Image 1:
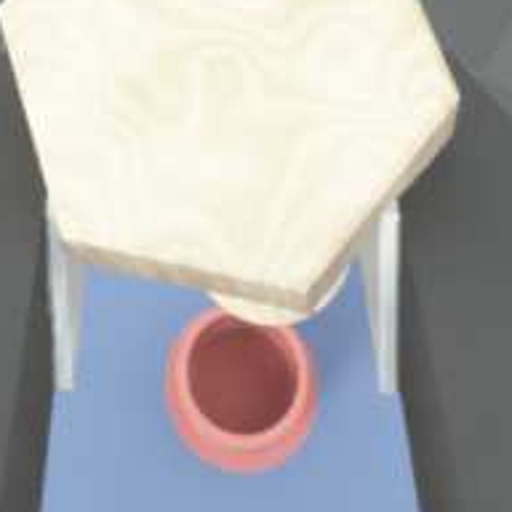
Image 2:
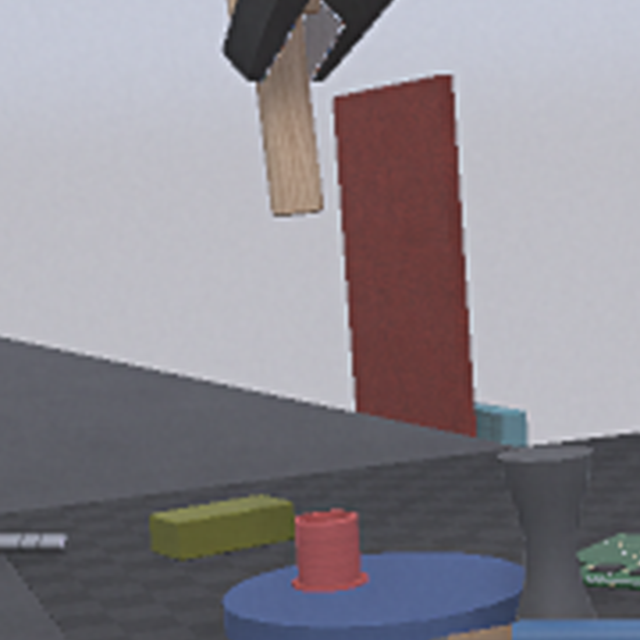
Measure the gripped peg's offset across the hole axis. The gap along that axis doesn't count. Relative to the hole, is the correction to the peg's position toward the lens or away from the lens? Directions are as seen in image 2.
Toward the lens
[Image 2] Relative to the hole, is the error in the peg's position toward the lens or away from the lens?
Away from the lens
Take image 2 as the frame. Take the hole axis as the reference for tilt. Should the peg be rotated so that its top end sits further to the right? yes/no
yes
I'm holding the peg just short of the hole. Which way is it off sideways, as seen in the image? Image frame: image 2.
Left.
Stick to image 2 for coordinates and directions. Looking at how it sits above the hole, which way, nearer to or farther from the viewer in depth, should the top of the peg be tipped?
Away from the viewer
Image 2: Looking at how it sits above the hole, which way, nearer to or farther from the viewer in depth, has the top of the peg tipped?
Toward the viewer
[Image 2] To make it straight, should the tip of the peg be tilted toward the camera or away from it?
The tip should be tilted 2.9° toward the camera.
